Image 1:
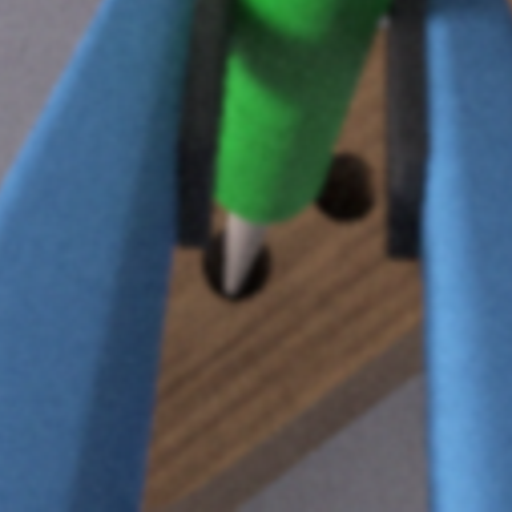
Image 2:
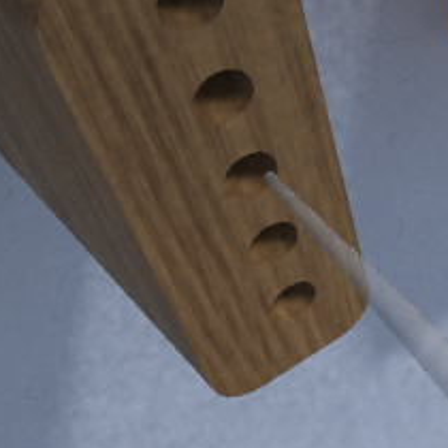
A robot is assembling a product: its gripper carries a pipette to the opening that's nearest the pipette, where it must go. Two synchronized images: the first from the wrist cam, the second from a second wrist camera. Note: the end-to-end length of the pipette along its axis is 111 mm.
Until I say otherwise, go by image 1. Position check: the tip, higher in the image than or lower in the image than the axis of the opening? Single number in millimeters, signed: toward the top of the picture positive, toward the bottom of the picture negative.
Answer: -4.7
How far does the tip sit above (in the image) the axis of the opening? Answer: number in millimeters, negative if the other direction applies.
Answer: -4.7
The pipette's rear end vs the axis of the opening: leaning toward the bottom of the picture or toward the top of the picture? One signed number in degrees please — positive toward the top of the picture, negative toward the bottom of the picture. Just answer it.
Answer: 4
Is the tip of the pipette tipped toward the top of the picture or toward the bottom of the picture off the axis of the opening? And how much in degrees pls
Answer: Down, 4 degrees
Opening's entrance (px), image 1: (236, 263)
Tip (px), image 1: (231, 287)
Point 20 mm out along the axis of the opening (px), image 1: (232, 227)
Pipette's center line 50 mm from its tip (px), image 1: (274, 130)
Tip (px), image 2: (267, 175)
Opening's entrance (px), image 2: (223, 97)
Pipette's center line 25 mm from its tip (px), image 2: (414, 331)
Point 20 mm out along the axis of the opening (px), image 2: (328, 201)
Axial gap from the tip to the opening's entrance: 15.2 mm
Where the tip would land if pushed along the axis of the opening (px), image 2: (187, 94)
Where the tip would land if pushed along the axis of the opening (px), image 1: (234, 311)
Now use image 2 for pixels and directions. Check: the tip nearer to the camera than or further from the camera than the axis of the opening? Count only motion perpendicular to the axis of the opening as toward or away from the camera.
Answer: Nearer
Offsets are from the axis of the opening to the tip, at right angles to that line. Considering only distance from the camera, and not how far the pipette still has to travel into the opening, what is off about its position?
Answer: It is too close to the camera
